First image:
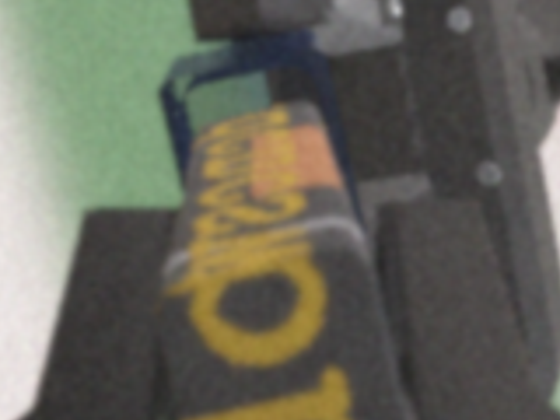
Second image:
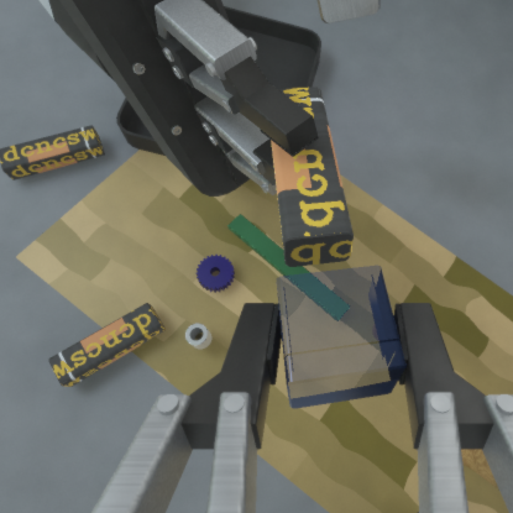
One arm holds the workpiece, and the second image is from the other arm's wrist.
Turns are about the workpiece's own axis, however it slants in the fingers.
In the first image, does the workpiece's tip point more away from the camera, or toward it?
Away

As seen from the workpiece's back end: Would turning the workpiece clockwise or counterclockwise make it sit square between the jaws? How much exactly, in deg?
Clockwise, 12 degrees

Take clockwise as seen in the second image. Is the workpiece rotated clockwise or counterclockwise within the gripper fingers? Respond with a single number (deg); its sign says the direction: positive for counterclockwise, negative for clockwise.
-12

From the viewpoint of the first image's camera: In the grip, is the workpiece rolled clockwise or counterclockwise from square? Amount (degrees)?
Counterclockwise, 12 degrees
